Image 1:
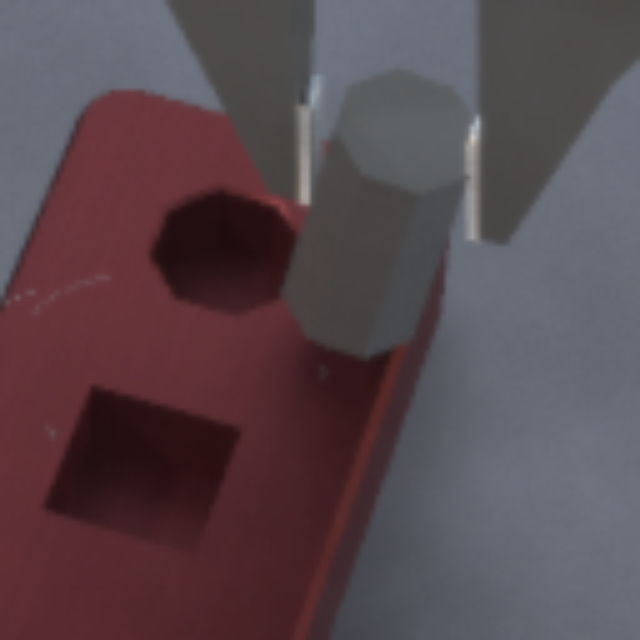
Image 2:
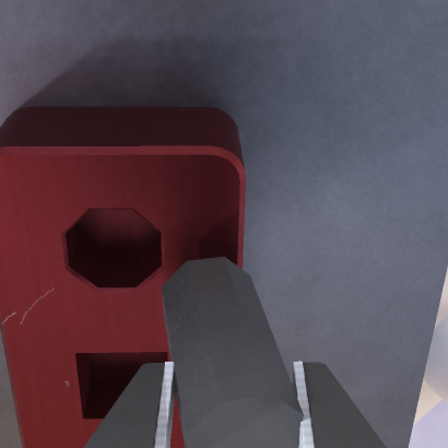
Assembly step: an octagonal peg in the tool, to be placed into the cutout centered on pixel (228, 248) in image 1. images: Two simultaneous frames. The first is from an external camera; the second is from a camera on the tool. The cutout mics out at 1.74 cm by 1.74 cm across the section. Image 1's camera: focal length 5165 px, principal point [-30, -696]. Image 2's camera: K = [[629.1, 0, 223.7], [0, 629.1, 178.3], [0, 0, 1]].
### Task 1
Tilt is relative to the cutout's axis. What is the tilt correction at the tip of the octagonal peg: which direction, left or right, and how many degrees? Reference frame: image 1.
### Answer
Right, 8°

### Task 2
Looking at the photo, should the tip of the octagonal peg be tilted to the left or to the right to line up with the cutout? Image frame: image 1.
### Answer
To the right.

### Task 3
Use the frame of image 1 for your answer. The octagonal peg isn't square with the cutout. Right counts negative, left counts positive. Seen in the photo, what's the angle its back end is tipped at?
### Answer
-8°

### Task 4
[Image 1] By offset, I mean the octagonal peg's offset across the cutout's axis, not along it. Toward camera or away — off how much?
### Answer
10 mm toward the camera.

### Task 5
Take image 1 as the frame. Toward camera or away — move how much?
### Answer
10 mm away from the camera.

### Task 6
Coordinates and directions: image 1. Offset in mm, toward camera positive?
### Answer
10 mm

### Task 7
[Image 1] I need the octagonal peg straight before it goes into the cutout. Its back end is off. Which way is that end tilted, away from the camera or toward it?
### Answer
Toward the camera.

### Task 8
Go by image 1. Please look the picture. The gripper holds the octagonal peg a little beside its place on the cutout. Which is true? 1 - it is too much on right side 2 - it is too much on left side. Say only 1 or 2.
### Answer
1

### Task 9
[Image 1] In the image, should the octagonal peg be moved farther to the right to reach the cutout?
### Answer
No

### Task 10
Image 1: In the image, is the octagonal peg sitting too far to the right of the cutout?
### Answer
Yes
